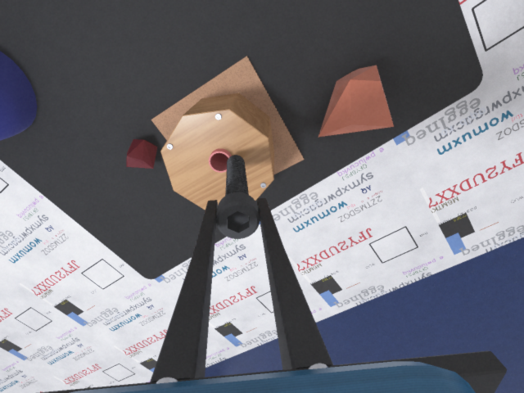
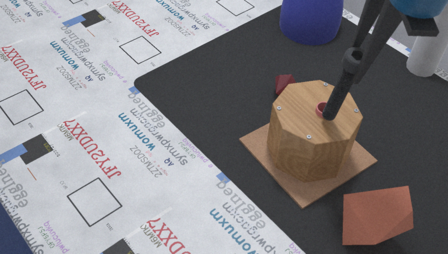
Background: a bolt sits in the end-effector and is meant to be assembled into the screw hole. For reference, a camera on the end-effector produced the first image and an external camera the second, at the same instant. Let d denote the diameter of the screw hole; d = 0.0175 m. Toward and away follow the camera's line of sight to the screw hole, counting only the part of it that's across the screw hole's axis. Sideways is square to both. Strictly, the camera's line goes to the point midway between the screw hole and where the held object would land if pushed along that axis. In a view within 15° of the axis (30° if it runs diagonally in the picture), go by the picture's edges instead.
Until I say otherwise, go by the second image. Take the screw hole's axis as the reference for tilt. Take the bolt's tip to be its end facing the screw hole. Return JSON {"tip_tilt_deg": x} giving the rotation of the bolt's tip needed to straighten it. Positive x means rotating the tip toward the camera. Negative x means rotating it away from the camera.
{"tip_tilt_deg": 6}
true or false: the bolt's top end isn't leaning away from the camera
true
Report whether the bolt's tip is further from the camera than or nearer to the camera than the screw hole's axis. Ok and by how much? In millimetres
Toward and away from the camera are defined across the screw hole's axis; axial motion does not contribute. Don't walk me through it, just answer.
13.1 mm nearer
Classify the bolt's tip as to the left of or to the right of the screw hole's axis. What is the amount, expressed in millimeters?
6.1 mm right
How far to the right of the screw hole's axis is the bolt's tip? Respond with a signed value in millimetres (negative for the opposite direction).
+6.1
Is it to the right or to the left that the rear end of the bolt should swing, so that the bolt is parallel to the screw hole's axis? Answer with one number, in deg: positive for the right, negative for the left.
-7
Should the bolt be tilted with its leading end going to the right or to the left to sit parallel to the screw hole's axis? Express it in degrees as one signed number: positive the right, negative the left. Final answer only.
+7
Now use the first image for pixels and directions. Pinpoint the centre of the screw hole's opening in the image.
(219, 162)
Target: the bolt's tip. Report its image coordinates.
(235, 163)
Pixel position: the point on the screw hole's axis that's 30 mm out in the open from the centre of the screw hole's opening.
(213, 176)
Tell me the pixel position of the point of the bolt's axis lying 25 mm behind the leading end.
(236, 173)
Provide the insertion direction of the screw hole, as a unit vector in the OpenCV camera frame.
[0.04, -0.49, 0.87]
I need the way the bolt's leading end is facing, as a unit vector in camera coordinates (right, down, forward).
[-0.09, -0.43, 0.90]
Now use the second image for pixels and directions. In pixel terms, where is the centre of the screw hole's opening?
(325, 107)
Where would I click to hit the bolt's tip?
(328, 115)
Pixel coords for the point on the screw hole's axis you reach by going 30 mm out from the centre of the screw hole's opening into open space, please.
(330, 89)
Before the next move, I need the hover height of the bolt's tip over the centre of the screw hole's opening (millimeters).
2.4
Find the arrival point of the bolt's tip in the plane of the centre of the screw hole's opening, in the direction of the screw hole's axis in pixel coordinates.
(328, 116)
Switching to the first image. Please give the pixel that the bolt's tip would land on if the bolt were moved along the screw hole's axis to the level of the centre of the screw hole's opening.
(236, 161)
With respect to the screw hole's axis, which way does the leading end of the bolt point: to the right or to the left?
left
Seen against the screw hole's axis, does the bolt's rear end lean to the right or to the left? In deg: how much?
6° right
